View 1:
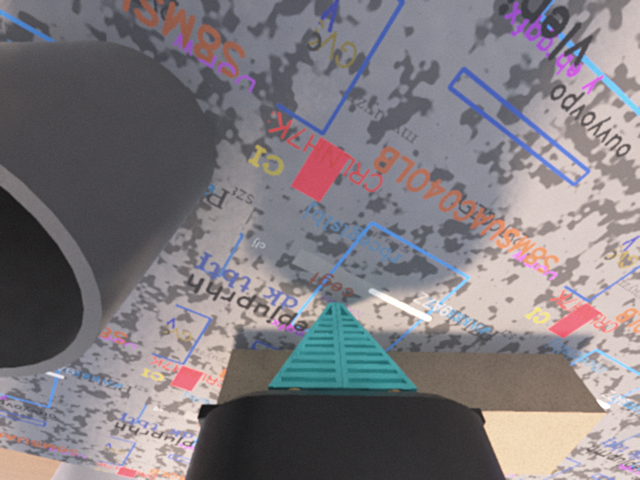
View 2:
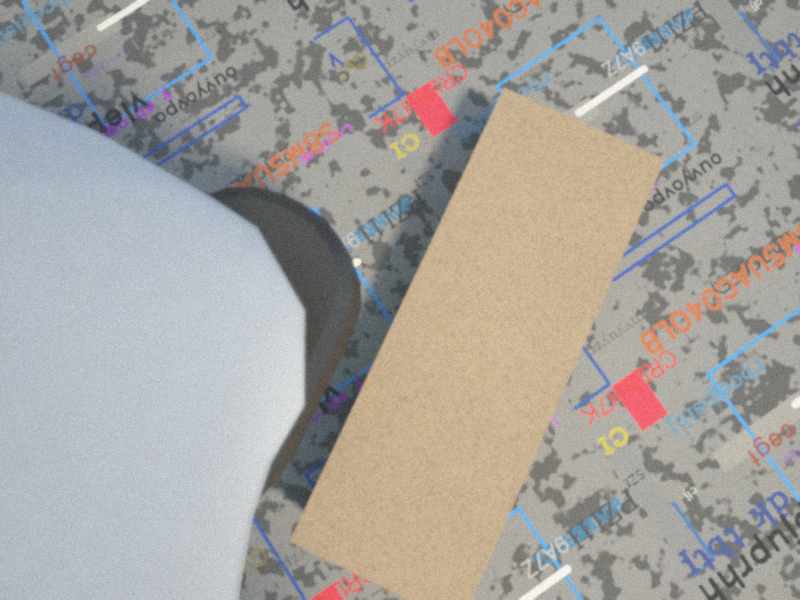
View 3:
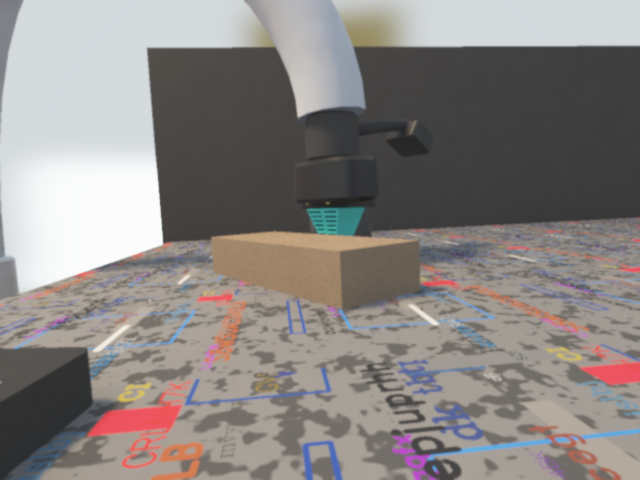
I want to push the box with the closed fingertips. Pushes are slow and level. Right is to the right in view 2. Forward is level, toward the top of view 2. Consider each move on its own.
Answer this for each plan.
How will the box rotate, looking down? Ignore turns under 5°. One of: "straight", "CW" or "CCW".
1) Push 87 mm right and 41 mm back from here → CCW
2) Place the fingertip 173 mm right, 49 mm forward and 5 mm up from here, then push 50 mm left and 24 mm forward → CCW
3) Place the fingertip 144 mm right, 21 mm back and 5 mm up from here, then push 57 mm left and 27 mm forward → straight
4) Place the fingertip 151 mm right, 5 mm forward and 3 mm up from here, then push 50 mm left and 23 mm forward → CCW
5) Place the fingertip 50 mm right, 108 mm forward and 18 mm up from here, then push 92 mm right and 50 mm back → CW
